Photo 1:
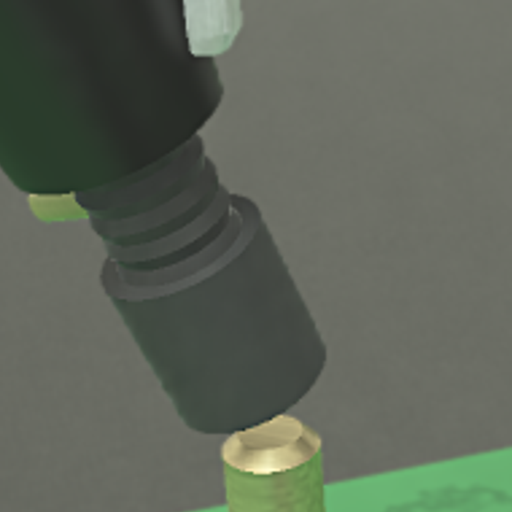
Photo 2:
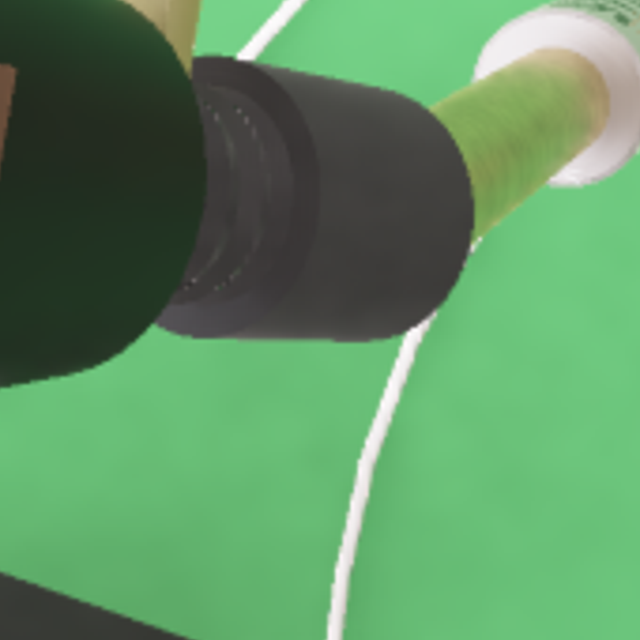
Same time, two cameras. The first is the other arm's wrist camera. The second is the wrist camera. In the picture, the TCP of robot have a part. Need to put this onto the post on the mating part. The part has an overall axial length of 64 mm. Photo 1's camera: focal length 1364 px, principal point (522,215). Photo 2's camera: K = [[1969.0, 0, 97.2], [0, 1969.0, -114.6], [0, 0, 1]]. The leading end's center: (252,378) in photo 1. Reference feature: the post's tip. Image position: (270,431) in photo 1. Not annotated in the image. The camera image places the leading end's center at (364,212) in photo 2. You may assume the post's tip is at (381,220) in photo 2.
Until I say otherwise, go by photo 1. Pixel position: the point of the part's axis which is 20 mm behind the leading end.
(172,231)

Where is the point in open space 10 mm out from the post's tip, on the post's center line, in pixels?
(262,349)

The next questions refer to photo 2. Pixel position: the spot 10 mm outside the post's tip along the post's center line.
(336,251)

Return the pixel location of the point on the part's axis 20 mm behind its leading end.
(185,192)

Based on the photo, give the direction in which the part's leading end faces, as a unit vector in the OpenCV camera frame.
[0.63, 0.18, 0.75]

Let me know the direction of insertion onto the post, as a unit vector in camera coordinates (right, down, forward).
[0.43, -0.05, 0.90]

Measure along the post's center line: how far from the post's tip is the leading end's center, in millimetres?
6 mm

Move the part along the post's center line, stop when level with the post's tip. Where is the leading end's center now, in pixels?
(390,196)

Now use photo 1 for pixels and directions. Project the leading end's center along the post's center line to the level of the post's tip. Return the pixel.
(257,427)

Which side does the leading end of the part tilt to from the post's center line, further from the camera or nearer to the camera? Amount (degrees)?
8 degrees further

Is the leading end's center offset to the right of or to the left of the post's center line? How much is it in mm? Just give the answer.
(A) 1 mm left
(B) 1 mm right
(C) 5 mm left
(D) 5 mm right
A

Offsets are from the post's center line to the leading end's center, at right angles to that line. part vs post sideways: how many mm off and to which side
1 mm, left

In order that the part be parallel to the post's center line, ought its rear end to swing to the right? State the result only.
Yes

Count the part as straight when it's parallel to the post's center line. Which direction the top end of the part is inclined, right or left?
It is inclined to the left.

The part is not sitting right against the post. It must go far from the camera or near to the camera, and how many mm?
Near to the camera, by 1 mm.

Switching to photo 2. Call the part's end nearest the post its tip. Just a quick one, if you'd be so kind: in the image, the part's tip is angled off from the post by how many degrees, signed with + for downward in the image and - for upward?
+13°

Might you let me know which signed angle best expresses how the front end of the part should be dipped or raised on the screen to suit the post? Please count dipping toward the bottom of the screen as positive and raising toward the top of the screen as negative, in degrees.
-13°

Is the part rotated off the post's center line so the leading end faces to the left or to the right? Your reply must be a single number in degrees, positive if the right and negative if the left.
+15
